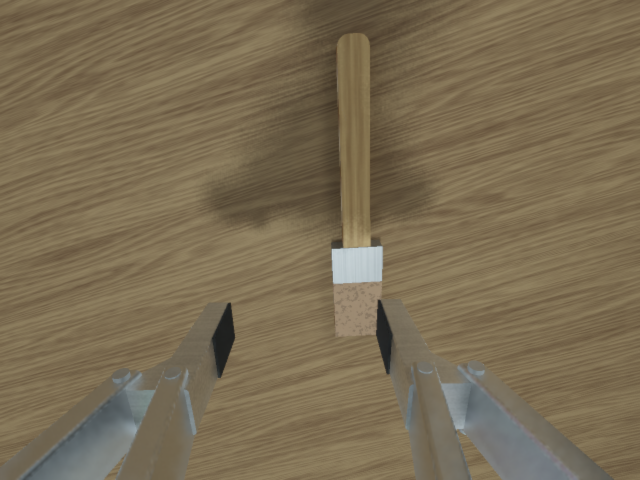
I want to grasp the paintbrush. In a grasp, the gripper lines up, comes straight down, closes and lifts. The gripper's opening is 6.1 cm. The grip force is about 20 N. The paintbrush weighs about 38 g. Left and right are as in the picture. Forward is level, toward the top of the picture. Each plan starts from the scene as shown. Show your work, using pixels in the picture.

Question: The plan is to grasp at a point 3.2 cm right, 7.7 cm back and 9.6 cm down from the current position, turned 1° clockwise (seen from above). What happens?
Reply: Open fingertips: [312, 333] and [391, 333]
Their height above the table: 0.5 cm
Way in: clear.
The fingers overlap it by 0.7 cm from their tips.
Width at the pads: 3.3 cm
Once gripped, the pads press on it head-on.
Weight: about 38 g
Center of mass: [355, 227], 8.2 cm horizontally from the middle of where it's gripped
The pads can hold that.
Answer: It's held firmly, and lifts cleanly.

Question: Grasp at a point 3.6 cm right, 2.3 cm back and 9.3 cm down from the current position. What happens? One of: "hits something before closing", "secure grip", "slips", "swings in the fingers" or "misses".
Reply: Open fingertips: [317, 272] and [403, 270]
Their height above the table: 0.7 cm
Way in: clear.
The fingers overlap it by 0.6 cm from their tips.
Width at the pads: 3.4 cm
Once gripped, the pads press on it head-on.
Weight: about 38 g
Center of mass: [355, 227], 3.4 cm horizontally from the middle of where it's gripped
The pads can hold that.
Answer: secure grip

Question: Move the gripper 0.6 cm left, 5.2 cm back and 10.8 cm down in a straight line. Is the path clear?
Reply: Path of the gripper's tip: [305, 318] to [302, 297]
Height above the table: 10.0 cm to -0.7 cm
After 9.8 cm, a finger hits the paintbrush at [346, 287].
Answer: No.

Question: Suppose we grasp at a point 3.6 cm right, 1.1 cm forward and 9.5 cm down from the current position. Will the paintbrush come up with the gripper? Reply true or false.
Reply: Open fingertips: [317, 225] and [407, 224]
Their height above the table: 0.5 cm
Way in: clear.
The fingers overlap it by 0.7 cm from their tips.
Width at the pads: 1.7 cm
Once gripped, the pads press on it head-on.
Weight: about 38 g
Center of mass: [355, 227], 0.1 cm horizontally from the middle of where it's gripped
The pads can hold that.
Answer: true

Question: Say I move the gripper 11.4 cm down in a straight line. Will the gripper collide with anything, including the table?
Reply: Path of the gripper's tip: [305, 318] to [309, 231]
Height above the table: 10.0 cm to -1.4 cm
After 8.7 cm, a finger hits the paintbrush at [354, 255].
Answer: Yes.
